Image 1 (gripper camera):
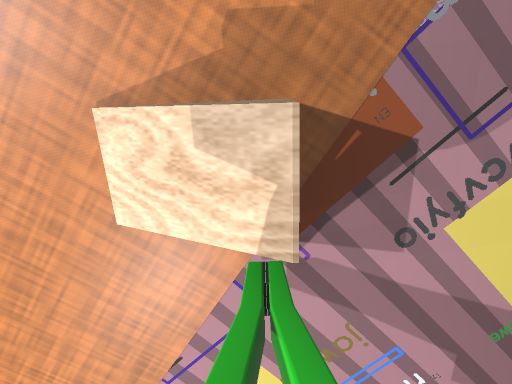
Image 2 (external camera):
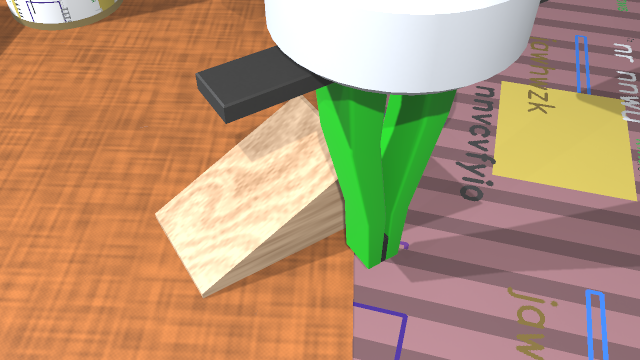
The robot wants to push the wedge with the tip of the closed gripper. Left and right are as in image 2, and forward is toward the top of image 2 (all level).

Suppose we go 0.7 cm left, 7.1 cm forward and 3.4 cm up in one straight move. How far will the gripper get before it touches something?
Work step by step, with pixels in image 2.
Path of the gripper's tip: (371, 247) to (352, 78)
Height above the table: 1.3 cm to 4.7 cm
After 2.1 cm, a finger hits the wedge at (362, 157).
Answer: About 2.1 cm
